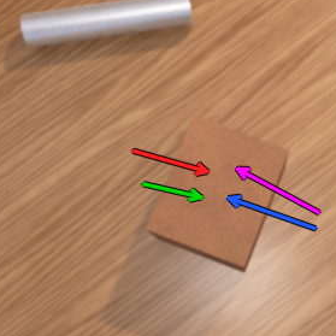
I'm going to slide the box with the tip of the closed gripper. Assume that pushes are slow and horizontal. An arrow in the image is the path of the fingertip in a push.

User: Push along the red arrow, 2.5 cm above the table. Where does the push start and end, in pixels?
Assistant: From (133, 151) to (207, 171)

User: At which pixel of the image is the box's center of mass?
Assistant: (220, 196)

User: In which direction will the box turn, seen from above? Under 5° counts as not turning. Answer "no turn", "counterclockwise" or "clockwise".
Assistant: clockwise
